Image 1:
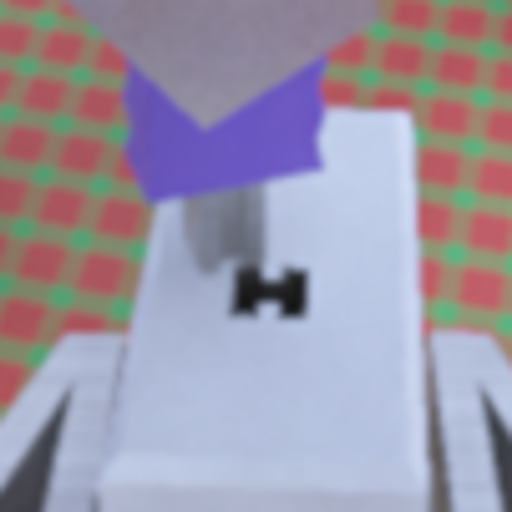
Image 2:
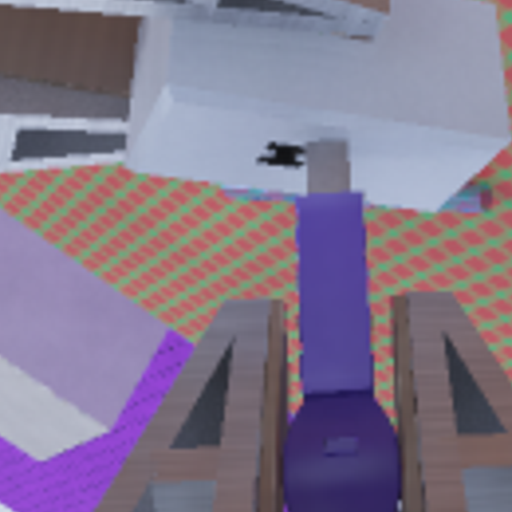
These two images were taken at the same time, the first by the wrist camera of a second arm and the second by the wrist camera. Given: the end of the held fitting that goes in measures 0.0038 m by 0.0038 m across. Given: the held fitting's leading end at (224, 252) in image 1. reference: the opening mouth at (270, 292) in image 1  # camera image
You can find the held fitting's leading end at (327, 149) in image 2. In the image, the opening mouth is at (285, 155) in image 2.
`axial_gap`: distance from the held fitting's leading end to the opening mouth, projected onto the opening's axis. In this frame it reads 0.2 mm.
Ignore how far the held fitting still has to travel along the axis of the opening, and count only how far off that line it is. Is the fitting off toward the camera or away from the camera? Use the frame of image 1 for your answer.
away from the camera

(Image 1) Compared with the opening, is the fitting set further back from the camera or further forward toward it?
Further back

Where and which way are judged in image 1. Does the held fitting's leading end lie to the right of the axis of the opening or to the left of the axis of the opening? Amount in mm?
left, 2.6 mm

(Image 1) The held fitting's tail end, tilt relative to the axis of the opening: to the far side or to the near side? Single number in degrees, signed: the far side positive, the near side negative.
2

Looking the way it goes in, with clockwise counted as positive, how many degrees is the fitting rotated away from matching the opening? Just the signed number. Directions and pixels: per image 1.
-22

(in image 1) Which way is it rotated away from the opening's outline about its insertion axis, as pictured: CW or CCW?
CCW

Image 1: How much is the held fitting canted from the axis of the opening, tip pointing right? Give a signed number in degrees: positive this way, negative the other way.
-1
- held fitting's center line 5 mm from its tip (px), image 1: (223, 179)
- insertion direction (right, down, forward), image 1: [-0.01, 0.90, 0.43]
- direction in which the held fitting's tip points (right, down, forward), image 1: [-0.02, 0.92, 0.40]
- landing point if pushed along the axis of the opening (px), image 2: (327, 146)
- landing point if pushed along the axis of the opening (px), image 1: (224, 255)

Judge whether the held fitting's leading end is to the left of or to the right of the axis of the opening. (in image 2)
right

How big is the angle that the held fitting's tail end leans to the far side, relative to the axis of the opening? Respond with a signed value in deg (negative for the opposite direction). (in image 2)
1
